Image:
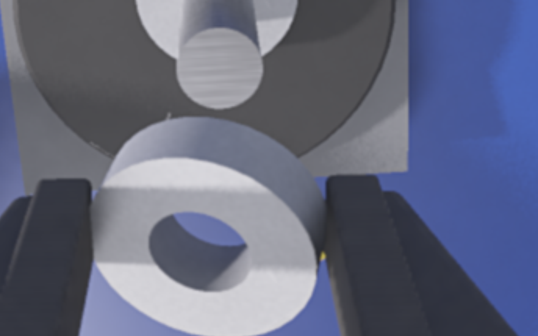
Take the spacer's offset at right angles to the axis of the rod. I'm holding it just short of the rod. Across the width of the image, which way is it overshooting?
To the left.

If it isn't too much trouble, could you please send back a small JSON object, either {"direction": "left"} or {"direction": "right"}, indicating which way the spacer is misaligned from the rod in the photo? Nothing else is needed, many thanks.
{"direction": "left"}

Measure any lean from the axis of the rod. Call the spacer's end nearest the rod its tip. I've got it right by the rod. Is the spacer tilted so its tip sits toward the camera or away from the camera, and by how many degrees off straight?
Tip toward the camera, 13°

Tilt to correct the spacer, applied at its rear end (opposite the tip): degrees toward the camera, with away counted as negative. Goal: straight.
13°

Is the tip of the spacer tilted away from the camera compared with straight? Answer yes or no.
no

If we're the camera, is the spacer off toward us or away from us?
away from us

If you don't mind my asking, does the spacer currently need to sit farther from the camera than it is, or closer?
closer

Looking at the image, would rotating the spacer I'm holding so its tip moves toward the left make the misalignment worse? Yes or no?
No

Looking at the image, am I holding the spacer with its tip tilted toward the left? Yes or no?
No

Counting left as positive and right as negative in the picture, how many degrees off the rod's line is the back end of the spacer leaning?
16°
